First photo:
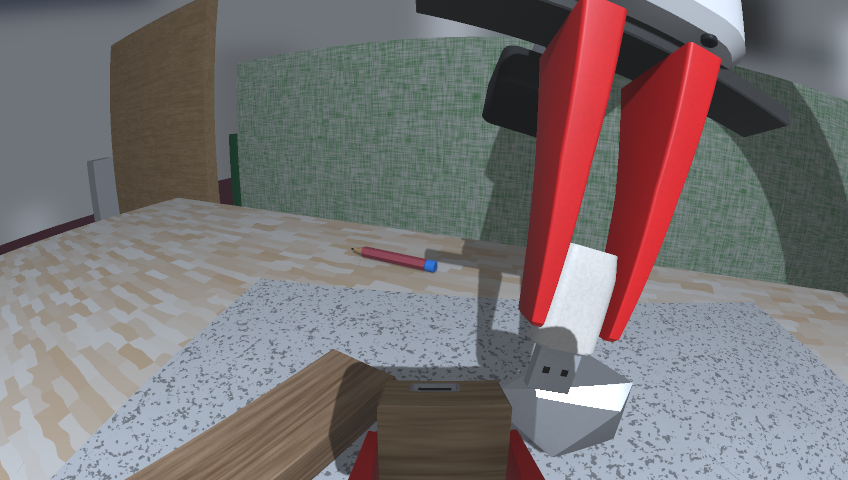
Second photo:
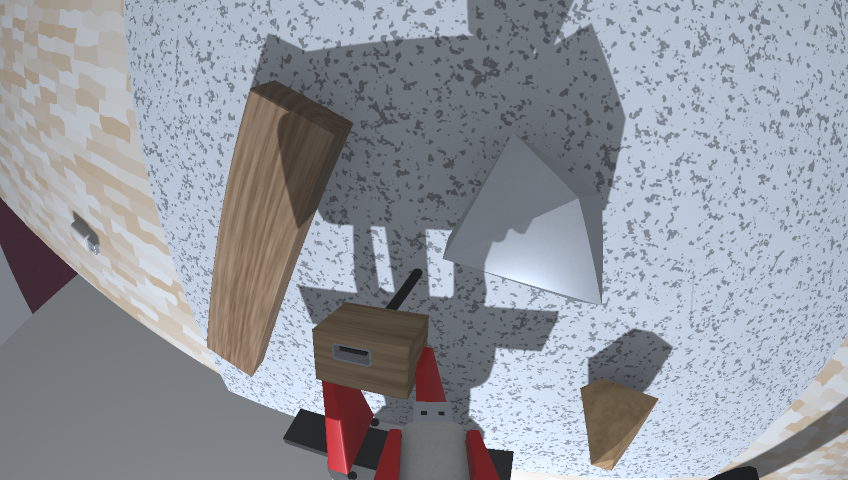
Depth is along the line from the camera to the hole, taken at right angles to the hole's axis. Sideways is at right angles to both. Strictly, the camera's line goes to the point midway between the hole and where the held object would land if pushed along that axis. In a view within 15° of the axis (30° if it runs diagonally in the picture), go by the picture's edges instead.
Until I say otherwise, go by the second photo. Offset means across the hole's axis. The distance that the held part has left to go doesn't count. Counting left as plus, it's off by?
-31.0 mm
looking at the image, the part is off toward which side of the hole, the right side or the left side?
the right side
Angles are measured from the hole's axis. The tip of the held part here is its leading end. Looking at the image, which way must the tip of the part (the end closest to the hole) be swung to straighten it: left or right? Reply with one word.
right
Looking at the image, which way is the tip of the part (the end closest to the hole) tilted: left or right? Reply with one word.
left
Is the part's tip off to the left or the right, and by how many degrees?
The left, 14°
